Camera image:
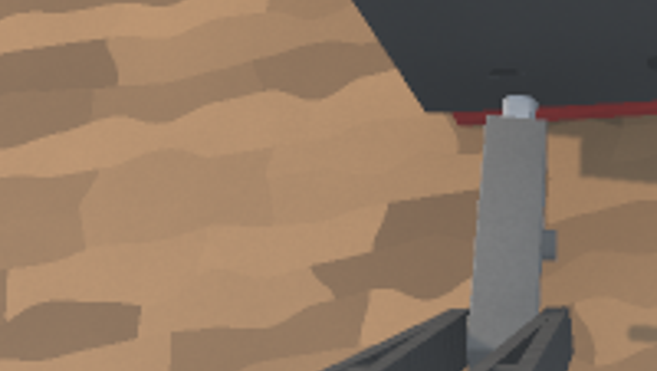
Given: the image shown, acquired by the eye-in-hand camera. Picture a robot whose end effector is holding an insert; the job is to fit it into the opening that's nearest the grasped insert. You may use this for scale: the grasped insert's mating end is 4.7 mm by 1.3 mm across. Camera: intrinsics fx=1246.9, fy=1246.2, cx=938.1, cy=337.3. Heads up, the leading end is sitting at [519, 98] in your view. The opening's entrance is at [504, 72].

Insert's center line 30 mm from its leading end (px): [507, 283]
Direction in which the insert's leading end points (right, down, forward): [-0.07, -0.92, 0.39]
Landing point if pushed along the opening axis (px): [520, 85]
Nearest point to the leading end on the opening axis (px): [503, 84]
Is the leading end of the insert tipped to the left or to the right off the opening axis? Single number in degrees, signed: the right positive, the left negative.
0
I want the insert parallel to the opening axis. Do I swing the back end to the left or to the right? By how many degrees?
0 deg
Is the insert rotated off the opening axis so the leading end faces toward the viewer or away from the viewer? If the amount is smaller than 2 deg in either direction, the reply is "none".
none
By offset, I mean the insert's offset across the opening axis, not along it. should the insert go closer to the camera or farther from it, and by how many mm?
closer to the camera, 2.8 mm
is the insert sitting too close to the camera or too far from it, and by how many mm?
too far from the camera, 2.8 mm
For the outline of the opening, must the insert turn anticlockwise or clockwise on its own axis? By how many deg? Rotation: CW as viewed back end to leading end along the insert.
Can't tell exactly from this view: probably between 10 deg anticlockwise and 51 deg anticlockwise. A closer look or another angle would help.
